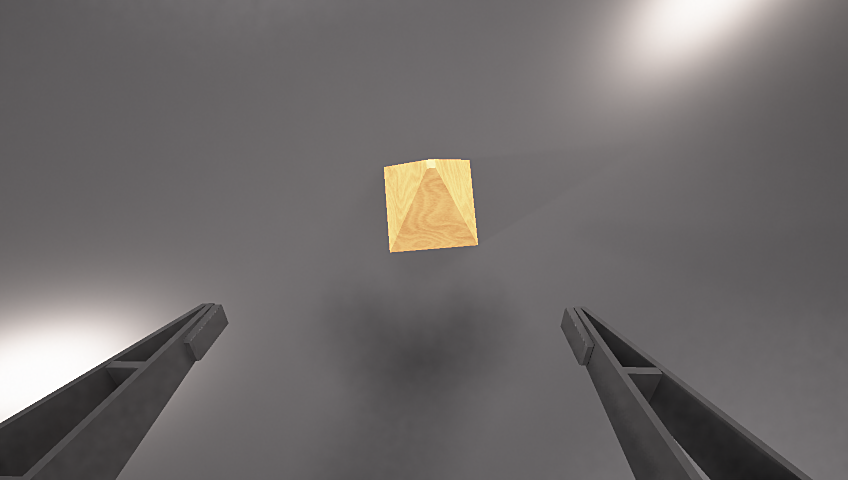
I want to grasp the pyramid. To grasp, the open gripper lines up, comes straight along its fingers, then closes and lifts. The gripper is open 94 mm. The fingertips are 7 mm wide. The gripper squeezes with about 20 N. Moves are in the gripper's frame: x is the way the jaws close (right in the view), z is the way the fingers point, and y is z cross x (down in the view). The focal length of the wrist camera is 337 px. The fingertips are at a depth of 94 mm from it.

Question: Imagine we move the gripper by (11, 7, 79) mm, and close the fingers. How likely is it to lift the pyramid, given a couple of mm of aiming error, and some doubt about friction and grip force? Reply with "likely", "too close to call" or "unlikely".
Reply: too close to call

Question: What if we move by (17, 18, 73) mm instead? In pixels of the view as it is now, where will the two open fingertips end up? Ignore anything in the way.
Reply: (348, 243) and (537, 244)
